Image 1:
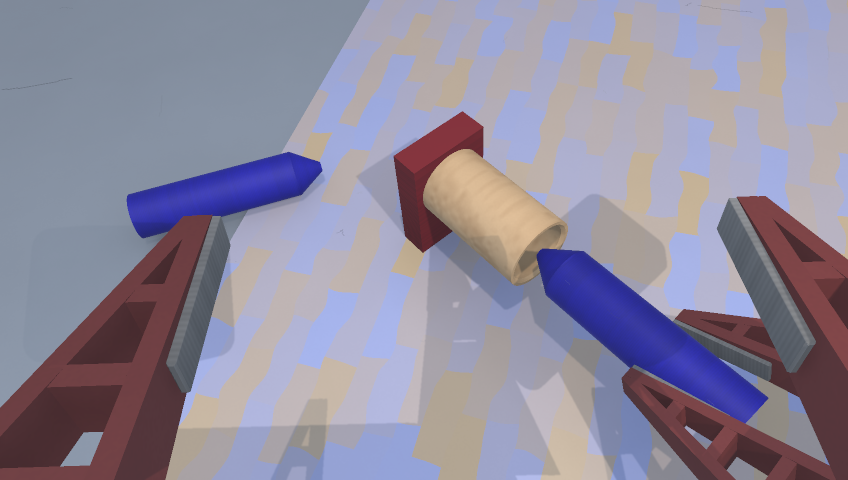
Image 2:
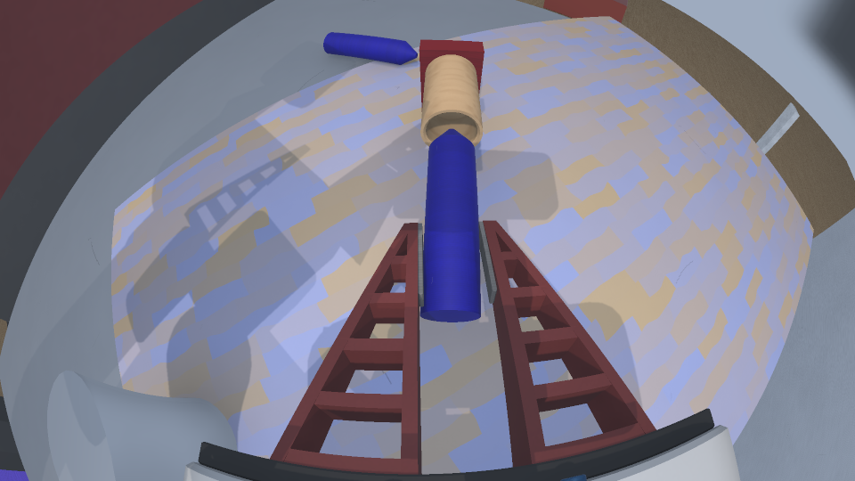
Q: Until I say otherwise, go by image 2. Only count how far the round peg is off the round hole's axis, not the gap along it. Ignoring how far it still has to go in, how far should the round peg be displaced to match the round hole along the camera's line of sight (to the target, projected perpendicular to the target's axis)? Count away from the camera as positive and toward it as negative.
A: +1.1 mm
